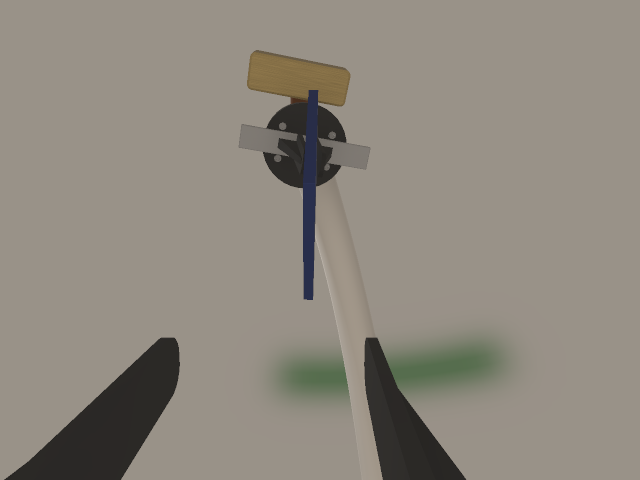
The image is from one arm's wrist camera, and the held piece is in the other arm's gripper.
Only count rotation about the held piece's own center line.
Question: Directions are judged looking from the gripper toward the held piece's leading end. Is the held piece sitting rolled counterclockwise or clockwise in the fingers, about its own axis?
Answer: clockwise

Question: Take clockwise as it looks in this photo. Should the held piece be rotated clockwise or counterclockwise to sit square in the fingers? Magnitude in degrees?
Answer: clockwise, 10 degrees

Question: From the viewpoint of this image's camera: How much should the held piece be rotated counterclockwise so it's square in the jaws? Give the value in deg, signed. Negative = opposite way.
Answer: -10

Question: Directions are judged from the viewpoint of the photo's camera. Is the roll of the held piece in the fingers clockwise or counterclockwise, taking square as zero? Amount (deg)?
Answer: counterclockwise, 10 degrees
